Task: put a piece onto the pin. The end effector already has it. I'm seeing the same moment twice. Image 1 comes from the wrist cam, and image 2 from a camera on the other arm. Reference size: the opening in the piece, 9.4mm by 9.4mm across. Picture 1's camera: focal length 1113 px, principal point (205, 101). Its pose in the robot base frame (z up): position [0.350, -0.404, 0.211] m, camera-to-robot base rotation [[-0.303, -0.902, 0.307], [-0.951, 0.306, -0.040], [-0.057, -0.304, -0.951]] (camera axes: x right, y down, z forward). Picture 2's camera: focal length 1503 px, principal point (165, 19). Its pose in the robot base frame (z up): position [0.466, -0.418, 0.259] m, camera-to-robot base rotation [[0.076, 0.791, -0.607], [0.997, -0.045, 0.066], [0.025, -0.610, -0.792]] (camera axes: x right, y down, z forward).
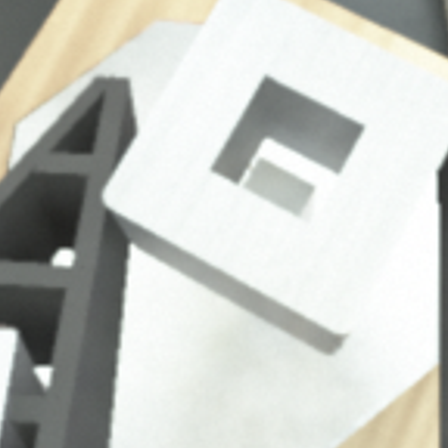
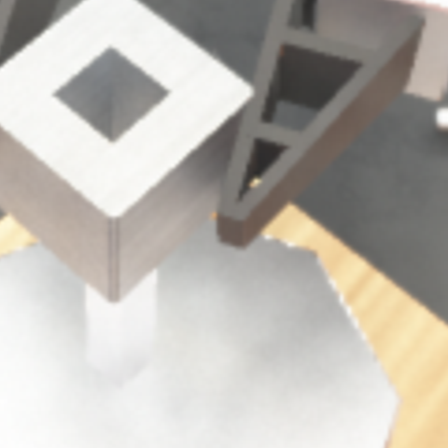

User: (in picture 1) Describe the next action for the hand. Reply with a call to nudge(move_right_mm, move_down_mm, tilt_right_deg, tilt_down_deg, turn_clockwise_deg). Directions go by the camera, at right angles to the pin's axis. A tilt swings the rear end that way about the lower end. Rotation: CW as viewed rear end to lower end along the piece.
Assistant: nudge(-1.2, -0.5, 0, 0, 0)

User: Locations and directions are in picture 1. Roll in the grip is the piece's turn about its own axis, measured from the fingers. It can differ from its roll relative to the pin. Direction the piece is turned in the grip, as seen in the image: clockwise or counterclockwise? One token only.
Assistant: clockwise

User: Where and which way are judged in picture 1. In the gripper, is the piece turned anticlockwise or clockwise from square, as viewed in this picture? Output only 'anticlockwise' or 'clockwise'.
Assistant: clockwise
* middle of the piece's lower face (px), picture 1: (285, 201)
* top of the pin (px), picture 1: (272, 198)
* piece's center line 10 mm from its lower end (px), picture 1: (286, 176)
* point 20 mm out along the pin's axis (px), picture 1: (272, 144)
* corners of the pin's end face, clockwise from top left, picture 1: (259, 155), (317, 185), (285, 242), (227, 210)
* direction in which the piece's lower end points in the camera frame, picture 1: [0.06, 0.30, 0.95]
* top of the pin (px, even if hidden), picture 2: (121, 197)
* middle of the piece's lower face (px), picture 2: (112, 188)
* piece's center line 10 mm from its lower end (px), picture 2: (111, 142)
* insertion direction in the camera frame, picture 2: [-0.02, 0.61, 0.79]
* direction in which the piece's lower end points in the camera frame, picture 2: [-0.03, 0.61, 0.79]
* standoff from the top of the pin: 0.8 mm
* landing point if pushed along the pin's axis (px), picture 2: (112, 191)
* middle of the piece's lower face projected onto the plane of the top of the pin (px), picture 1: (285, 202)

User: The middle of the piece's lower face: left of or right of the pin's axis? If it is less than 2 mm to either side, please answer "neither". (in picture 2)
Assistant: neither

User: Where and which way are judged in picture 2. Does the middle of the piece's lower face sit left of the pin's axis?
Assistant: yes
